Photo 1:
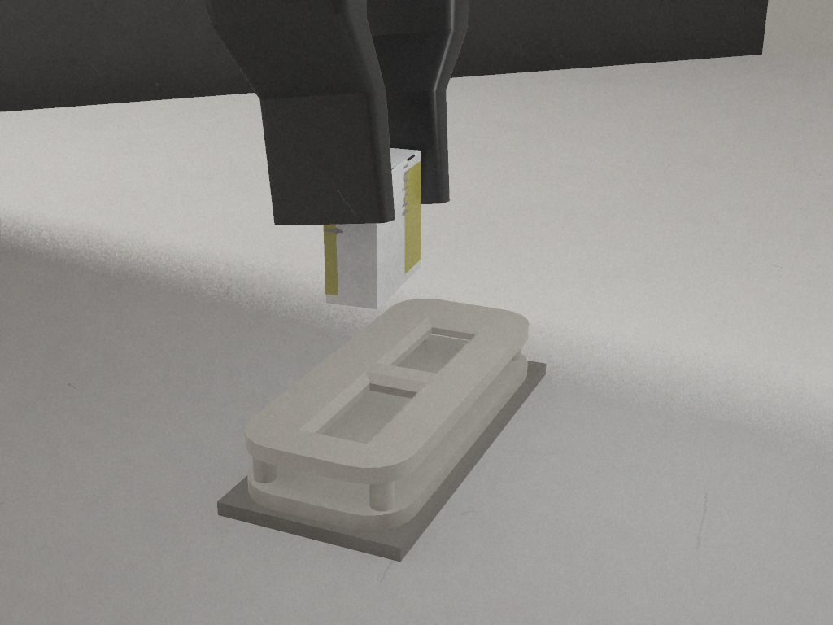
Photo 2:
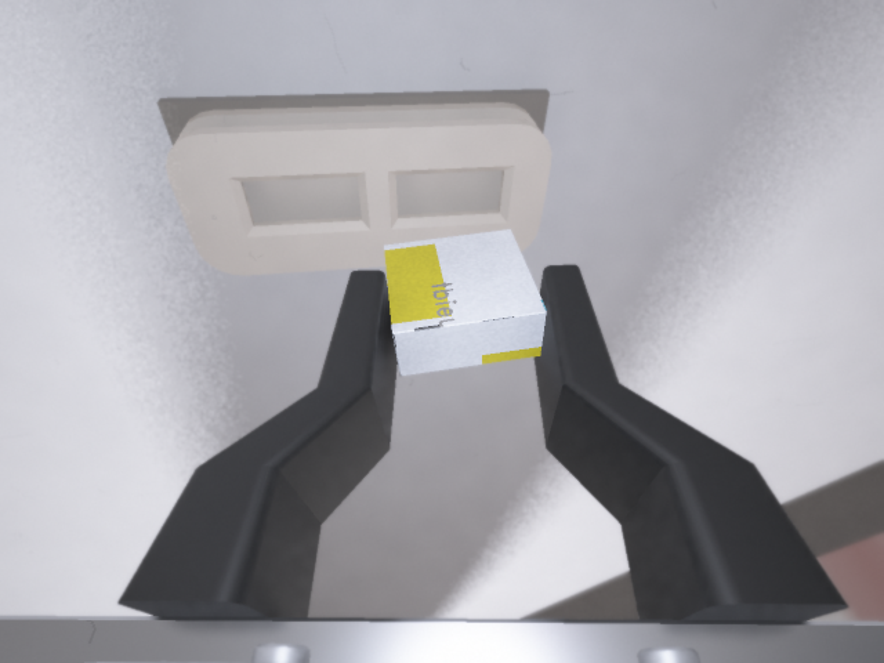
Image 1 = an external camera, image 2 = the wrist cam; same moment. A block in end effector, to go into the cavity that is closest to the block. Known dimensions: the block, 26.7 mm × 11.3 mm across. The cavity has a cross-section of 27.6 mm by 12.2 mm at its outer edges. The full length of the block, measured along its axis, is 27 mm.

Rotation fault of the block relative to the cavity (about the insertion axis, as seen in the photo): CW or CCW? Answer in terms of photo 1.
CCW

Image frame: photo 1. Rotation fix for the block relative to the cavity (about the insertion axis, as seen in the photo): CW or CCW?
CW

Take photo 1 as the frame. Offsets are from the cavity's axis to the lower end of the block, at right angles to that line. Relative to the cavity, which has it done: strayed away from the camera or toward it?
away

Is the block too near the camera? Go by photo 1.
No

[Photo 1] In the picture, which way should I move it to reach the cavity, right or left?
left

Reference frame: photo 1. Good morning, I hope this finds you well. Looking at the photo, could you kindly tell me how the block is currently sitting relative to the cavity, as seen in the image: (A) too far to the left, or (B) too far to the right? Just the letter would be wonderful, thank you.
B
